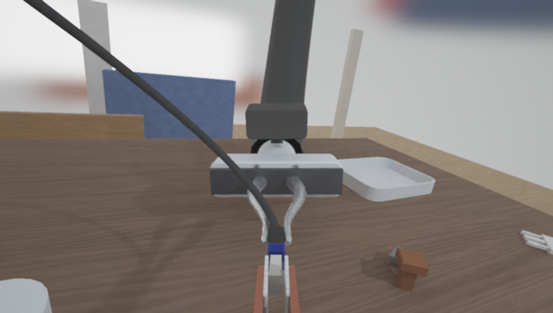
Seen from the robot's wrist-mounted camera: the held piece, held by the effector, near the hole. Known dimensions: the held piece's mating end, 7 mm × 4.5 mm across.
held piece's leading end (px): [276, 261]
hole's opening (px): [276, 261]
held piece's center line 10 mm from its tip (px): [275, 277]
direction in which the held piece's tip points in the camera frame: [0.04, -0.22, 0.97]
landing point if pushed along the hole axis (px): [276, 256]
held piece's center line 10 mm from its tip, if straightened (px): [276, 277]

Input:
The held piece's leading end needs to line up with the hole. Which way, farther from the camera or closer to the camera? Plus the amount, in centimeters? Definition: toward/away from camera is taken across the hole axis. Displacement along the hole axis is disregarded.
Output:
0.3 cm farther

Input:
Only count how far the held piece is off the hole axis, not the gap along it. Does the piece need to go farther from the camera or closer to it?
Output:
Farther from the camera, by 3 mm.

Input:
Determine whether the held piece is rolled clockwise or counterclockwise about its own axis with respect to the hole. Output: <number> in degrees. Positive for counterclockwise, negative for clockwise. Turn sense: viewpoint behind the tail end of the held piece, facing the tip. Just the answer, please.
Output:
0

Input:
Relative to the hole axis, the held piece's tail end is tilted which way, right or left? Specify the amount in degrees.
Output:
2° left
